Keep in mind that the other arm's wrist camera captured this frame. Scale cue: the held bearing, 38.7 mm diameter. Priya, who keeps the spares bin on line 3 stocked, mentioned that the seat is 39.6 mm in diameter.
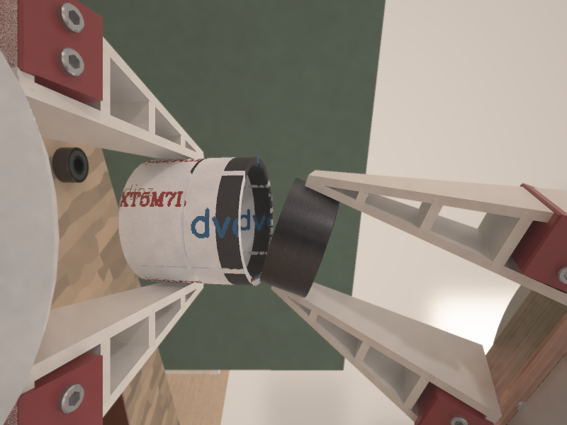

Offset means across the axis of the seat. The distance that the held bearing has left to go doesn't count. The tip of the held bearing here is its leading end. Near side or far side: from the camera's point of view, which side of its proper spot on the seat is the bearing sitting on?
Far side
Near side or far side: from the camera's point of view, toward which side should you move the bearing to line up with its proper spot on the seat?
Near side
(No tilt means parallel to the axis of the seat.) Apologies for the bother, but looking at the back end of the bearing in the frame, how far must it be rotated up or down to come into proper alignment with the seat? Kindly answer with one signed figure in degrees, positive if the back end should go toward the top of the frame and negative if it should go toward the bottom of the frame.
+18.8°
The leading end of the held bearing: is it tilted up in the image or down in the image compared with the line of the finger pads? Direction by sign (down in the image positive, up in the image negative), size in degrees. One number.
0.0
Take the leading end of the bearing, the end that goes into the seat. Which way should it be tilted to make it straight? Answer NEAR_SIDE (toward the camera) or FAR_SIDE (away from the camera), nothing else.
FAR_SIDE
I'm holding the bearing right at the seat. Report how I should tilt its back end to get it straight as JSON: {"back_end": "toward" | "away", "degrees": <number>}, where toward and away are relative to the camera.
{"back_end": "toward", "degrees": 7.8}
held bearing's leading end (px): (279, 229)
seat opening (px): (258, 220)
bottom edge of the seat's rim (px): (258, 277)
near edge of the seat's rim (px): (241, 219)
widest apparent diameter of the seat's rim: 113 px
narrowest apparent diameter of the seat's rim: 30 px
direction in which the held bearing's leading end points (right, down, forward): [-0.94, -0.33, 0.07]
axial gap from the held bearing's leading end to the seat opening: 6.8 mm
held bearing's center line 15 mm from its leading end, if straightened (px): (321, 229)
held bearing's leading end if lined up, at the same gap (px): (277, 221)
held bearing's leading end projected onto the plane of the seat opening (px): (260, 229)
